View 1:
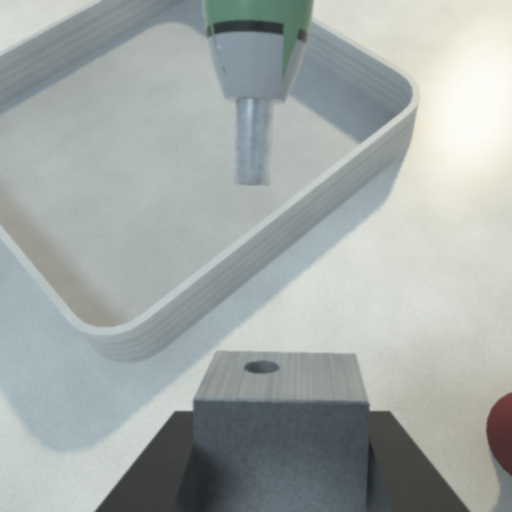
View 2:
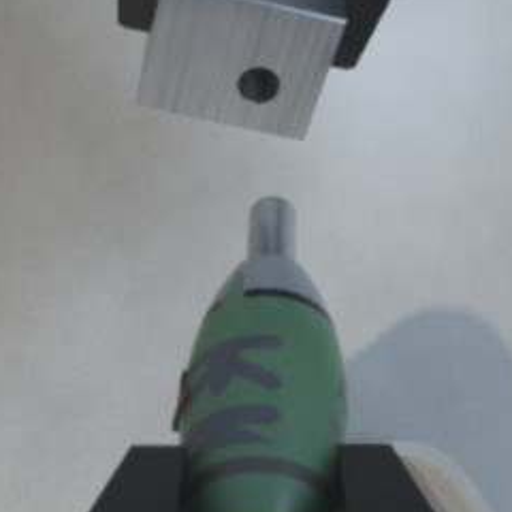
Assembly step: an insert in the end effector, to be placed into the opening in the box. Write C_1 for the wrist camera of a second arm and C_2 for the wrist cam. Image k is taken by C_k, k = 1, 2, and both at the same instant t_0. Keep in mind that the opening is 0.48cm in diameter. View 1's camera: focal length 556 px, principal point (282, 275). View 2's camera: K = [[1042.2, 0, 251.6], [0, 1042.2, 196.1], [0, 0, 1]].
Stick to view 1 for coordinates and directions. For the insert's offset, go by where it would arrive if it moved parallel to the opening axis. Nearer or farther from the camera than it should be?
nearer
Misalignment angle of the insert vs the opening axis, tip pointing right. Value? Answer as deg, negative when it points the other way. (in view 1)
-2.1
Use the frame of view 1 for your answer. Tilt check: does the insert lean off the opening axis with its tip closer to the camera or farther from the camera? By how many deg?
0.6° closer
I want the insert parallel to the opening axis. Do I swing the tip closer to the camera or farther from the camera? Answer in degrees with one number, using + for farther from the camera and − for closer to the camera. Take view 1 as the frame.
0.6
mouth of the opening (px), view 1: (261, 366)
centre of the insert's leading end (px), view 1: (252, 184)
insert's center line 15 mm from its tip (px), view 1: (256, 53)
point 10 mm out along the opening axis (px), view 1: (261, 292)
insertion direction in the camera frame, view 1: [-0.01, 0.98, 0.20]
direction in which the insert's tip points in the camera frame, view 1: [-0.04, 0.98, 0.19]
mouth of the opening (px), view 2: (258, 85)
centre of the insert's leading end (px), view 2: (273, 213)
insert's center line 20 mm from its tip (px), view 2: (266, 374)
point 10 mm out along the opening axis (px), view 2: (258, 137)
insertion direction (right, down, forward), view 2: [0.01, -0.62, 0.78]
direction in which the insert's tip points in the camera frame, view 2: [0.04, -0.62, 0.78]
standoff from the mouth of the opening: 23.5 mm
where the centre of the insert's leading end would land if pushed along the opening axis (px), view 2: (270, 80)
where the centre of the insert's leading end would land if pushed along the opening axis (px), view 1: (252, 369)
